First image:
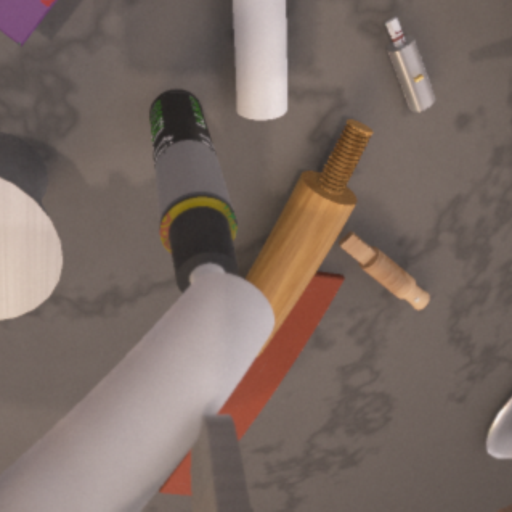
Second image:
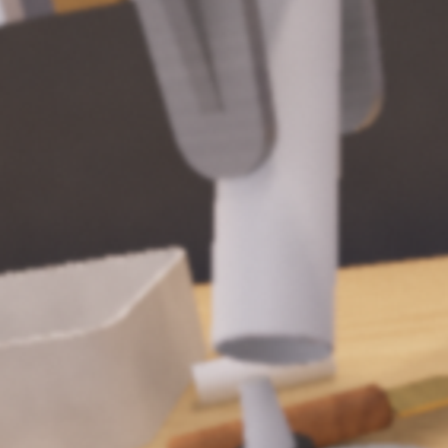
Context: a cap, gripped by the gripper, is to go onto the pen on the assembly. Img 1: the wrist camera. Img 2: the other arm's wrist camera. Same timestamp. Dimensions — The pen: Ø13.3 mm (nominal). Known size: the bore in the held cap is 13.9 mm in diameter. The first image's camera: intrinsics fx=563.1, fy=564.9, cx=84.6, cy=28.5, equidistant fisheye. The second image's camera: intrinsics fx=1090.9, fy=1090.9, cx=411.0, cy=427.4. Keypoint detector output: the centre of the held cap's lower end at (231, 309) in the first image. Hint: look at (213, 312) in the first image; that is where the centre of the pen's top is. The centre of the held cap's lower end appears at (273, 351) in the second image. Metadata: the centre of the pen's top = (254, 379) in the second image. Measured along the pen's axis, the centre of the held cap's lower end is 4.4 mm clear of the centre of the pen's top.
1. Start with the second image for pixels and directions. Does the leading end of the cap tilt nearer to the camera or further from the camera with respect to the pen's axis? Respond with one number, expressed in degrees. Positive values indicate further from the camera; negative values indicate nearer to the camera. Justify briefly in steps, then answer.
If it were straight, the cap would be seen about 74° from end-on
It's seen about 105° from end-on
Its tail end leans 105 - 74 = 31° further from the camera, so its leading end points nearer to the camera
Final answer: -31

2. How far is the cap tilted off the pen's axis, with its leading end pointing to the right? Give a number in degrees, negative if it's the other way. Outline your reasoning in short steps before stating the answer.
Leading end at (273, 351)
30 mm back along its center line: (279, 134)
If it were straight, that would be at (220, 111)
The difference has a component of 57.3 px to the right
At about 7.99 px/mm, that's 57.3 / 7.99 = 7.2 mm
Its tail end leans asin(7.2 / 30) = 14° that way, so its leading end points to the left
Final answer: -14

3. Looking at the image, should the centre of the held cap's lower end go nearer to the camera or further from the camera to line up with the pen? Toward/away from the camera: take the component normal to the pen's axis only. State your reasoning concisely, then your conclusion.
The second image: leading end at (273, 351), pen at (254, 379)
The first image: leading end at (231, 309), pen at (213, 312)
Let g be the gap along the axis, d the offset away from the second image's camera, and s the offset to the right in the second image
s ≈ 3.2 mm
In the second image it looks 3.0 mm out along the axis: 0.95 g + 0.3 d = 3.0
In the first image it looks 2.9 mm across the axis (right is positive): -0.95 d - 0.31 s = 2.9
Solving: g = 4.5 mm, d = -4.1 mm
Final answer: further
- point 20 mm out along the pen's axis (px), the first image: (228, 399)
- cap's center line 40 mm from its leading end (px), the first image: (75, 490)
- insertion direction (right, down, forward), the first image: [0.07, -0.24, 0.97]
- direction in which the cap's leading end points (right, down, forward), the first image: [0.62, -0.25, 0.74]
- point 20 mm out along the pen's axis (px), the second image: (220, 231)
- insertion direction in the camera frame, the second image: [0.16, 0.91, 0.37]
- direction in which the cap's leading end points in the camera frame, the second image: [0.00, 0.98, -0.20]
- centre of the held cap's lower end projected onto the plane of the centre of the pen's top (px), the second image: (280, 383)
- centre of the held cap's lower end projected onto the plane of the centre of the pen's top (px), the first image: (227, 292)
